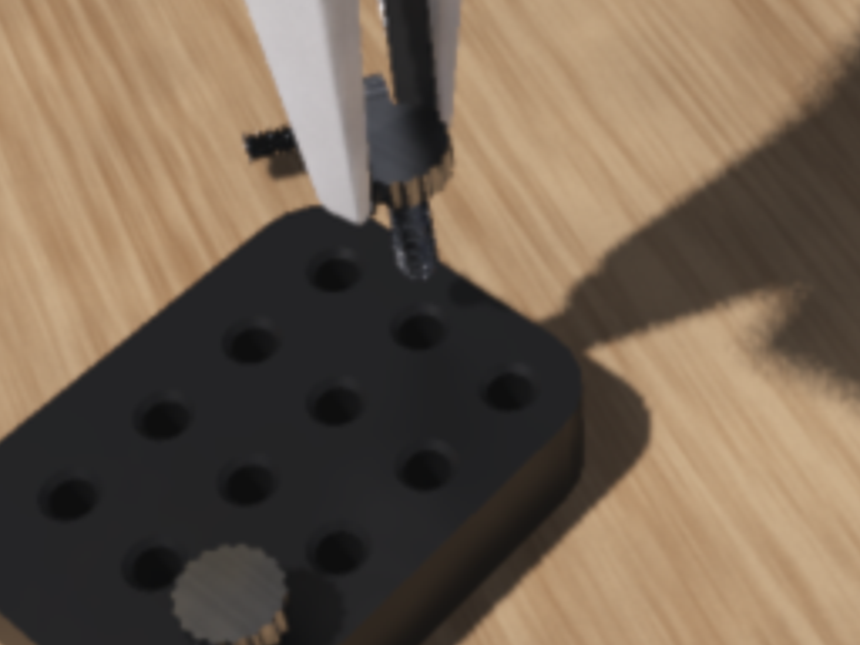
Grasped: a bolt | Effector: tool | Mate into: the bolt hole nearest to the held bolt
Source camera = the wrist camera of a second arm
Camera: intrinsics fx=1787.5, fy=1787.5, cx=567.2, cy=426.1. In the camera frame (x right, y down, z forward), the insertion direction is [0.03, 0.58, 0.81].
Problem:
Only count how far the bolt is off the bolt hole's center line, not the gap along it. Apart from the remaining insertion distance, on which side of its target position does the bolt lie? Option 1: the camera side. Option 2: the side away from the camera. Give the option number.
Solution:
2
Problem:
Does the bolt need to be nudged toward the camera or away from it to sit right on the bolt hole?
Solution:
Toward it
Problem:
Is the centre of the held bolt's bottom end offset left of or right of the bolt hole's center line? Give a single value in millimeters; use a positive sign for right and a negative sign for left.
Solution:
1.2
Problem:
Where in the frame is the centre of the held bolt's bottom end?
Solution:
x=419, y=263
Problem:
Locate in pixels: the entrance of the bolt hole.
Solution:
x=420, y=326
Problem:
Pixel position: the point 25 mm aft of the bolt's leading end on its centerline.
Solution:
x=396, y=143
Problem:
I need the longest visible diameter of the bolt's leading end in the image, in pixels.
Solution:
41 px
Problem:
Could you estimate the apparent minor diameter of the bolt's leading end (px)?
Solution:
31 px
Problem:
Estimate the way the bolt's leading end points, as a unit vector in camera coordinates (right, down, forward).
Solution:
[0.05, 0.55, 0.83]
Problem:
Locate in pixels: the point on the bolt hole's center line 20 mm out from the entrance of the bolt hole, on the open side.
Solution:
x=406, y=235
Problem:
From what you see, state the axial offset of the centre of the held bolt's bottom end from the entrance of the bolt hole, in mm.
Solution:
10.8 mm
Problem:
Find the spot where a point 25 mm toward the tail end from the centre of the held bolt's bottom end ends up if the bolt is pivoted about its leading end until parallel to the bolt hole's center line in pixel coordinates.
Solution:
x=400, y=138
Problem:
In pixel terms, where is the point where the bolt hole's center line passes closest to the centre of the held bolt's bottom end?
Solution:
x=413, y=279
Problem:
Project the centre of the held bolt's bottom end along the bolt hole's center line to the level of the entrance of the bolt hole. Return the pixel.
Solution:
x=426, y=310
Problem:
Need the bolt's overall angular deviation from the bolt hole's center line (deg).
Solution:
2°
